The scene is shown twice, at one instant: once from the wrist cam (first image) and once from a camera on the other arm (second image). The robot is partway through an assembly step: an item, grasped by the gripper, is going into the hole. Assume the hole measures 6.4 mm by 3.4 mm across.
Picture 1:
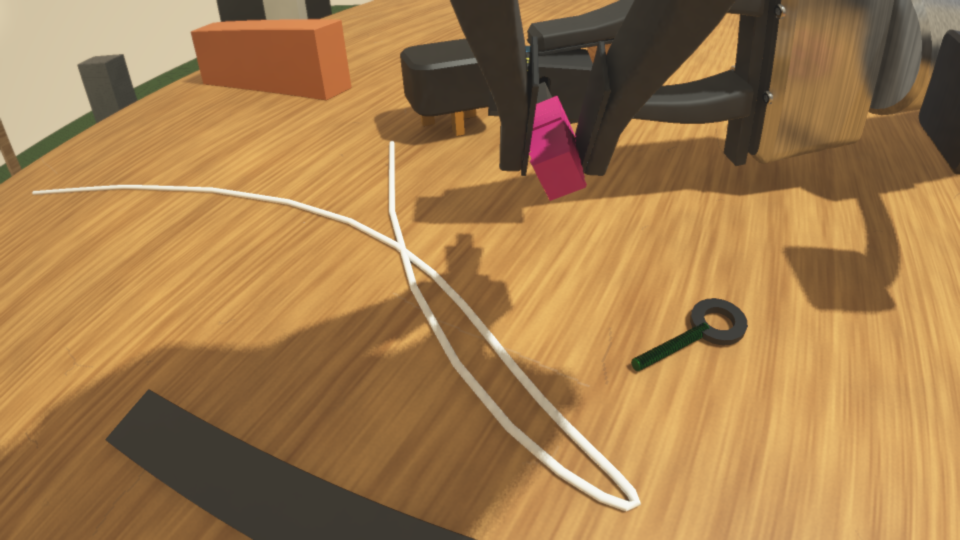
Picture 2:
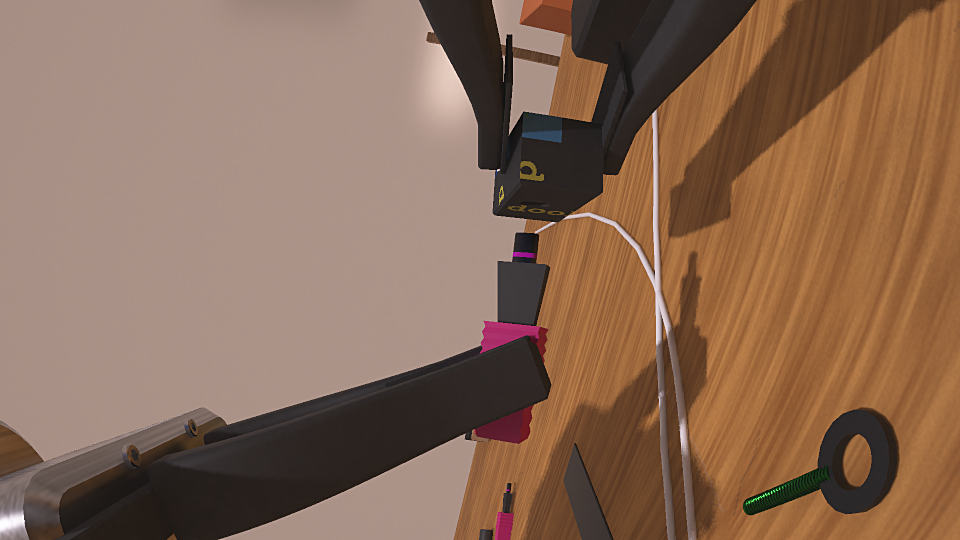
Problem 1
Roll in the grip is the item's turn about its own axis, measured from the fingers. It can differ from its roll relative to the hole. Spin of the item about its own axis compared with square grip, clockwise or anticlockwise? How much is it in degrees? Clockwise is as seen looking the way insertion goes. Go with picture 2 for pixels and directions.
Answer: 28 deg anticlockwise
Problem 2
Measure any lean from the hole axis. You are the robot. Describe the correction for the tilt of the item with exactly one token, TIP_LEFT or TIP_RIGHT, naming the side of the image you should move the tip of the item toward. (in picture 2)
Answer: TIP_LEFT
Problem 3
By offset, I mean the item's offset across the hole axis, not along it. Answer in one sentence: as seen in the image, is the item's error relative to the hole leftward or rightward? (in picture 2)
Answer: Its error is leftward.
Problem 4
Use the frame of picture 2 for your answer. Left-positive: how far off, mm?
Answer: 1.3 mm
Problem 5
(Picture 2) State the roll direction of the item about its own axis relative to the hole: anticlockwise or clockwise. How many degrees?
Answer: 28 deg anticlockwise
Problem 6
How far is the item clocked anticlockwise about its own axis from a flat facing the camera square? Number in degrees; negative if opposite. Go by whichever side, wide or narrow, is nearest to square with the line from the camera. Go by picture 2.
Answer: 15
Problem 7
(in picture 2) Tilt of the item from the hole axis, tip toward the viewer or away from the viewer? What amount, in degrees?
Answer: 1 deg away
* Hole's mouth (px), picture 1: [543, 86]
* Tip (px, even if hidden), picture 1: [544, 92]
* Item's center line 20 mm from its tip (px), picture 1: [549, 123]
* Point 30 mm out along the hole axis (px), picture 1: [551, 137]
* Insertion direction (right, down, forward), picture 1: [0.04, -0.70, 0.71]
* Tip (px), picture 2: [527, 234]
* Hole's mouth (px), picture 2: [534, 204]
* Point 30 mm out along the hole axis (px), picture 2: [526, 337]
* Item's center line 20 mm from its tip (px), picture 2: [517, 322]
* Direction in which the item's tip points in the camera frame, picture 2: [0.12, -0.98, 0.13]
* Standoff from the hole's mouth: 6.9 mm
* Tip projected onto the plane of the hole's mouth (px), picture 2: [529, 204]
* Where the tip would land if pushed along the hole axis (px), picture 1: [542, 82]
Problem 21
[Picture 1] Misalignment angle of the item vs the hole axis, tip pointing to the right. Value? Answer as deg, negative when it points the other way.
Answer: -1
